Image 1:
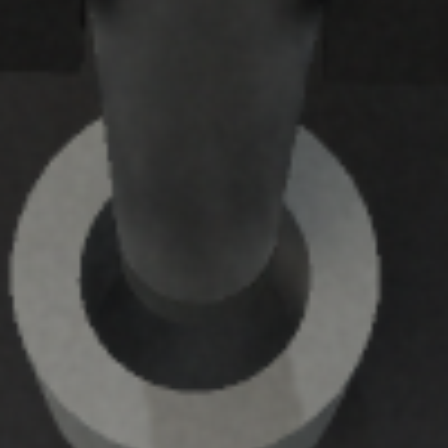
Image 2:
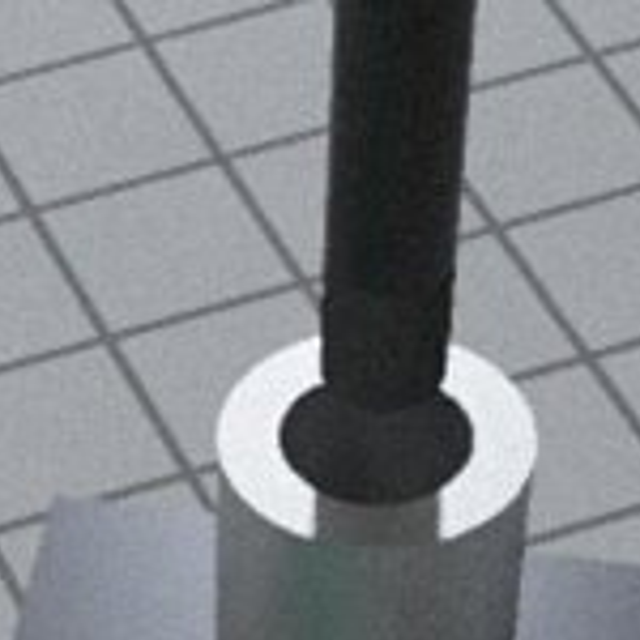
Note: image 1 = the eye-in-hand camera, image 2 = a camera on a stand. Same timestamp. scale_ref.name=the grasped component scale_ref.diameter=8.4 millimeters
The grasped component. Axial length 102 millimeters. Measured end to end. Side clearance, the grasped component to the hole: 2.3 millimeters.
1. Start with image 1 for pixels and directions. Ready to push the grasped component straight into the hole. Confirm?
Yes. It's lined up and straight, so push it straight in.
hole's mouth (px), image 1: (195, 276)
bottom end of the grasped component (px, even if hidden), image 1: (196, 251)
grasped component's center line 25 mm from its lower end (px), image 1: (199, 174)
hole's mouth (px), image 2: (376, 437)
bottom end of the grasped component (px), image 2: (382, 379)
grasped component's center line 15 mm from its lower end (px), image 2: (393, 191)
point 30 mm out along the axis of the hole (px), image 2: (399, 51)
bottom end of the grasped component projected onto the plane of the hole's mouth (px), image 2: (379, 429)
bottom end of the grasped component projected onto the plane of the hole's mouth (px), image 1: (196, 262)
